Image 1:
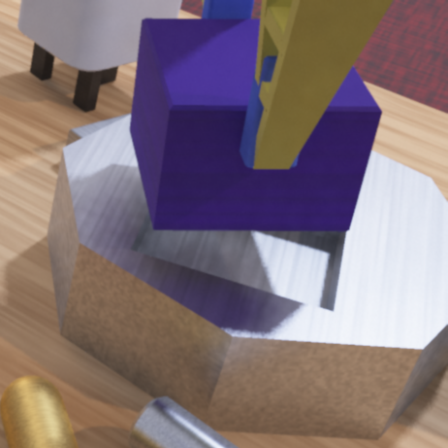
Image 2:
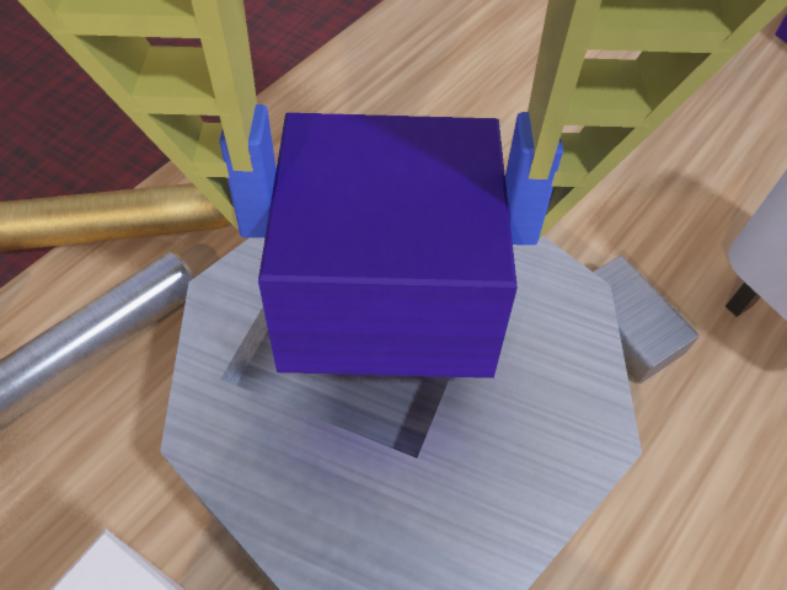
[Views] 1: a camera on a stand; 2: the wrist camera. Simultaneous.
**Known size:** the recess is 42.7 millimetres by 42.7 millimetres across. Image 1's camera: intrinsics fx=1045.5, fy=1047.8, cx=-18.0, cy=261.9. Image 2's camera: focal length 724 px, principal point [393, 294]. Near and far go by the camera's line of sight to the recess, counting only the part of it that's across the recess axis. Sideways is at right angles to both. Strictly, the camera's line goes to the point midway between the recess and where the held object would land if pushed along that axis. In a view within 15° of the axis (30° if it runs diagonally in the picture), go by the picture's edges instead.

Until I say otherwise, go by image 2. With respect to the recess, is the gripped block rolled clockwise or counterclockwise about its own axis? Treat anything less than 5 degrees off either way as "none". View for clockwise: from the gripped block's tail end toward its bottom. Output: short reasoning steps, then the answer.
Across its bottom, its midline runs from [291, 288] to [483, 293]
Matched to the recess, that would run from [301, 262] to [478, 322]
So it's rolled about 21° counterclockwise
So: counterclockwise
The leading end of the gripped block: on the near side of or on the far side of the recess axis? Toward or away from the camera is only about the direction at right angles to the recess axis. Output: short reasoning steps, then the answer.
Image 2: bottom at [387, 291], recess at [359, 329]
Image 1: bottom at [231, 179], recess at [246, 227]
Let g be the gap along the axis, d the offset away from image 2's camera, and s the offset to the right in image 2
s ≈ 5.9 mm
In image 2 it looks 7.6 mm out along the axis: 0.48 g + 0.88 d - 0.04 s = 7.6
In image 1 it looks 9.1 mm out along the axis: 0.85 g - 0.21 d + 0.48 s = 9.1
Solving: g = 8.4 mm, d = 4.3 mm
So: far side
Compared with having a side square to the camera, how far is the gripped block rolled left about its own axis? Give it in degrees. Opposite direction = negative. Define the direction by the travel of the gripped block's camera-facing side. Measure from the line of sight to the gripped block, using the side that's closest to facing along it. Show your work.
Across its bottom, its midline runs from [291, 288] to [483, 293]
Square to the camera, that would run from [291, 288] to [483, 293]
So it's rolled about 0°
So: 0
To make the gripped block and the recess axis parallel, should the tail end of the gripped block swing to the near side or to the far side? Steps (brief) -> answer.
If it were straight, the gripped block would be seen about 32° from end-on
It's seen about 37° from end-on
Its tail end leans 37 - 32 = 5° to the far side, so its bottom points to the near side
So: near side
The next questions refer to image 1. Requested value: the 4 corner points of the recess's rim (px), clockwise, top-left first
[173, 157], [350, 207], [333, 312], [130, 249]
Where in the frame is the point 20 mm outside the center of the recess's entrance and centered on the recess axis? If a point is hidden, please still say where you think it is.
[271, 150]
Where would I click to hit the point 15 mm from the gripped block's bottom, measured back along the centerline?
[242, 119]
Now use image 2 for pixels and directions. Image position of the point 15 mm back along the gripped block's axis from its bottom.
[388, 242]
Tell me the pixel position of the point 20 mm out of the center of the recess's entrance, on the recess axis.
[357, 278]
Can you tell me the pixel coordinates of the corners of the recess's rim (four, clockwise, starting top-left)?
[311, 223], [487, 284], [417, 458], [220, 379]
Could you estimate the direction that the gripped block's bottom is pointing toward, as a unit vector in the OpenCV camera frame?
[-0.02, 0.60, 0.80]
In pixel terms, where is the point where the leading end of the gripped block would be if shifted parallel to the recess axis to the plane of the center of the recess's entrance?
[387, 312]
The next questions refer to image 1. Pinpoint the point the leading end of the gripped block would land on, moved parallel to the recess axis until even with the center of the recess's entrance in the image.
[221, 211]
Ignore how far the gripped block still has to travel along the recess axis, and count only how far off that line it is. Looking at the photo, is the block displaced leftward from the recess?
Yes
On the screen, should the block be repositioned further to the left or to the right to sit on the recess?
It should be repositioned further to the right.
